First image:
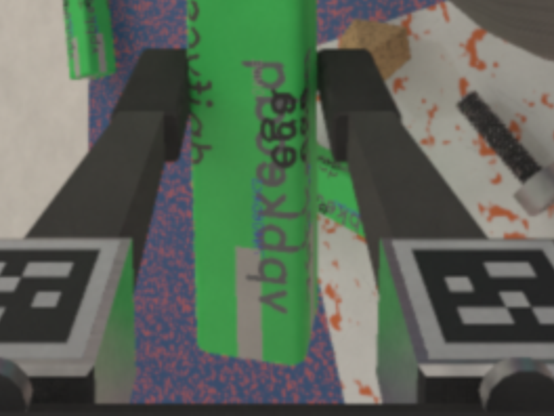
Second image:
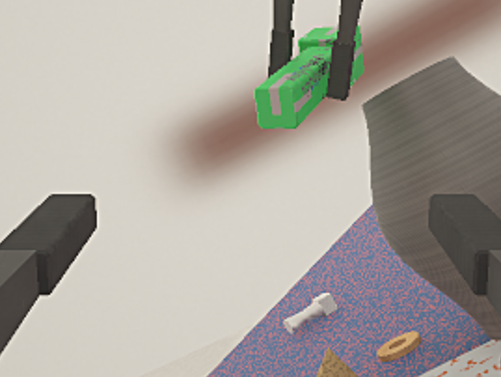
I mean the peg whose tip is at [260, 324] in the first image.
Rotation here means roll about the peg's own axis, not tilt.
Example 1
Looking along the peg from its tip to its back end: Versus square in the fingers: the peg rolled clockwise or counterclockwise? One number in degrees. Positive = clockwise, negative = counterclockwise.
-13
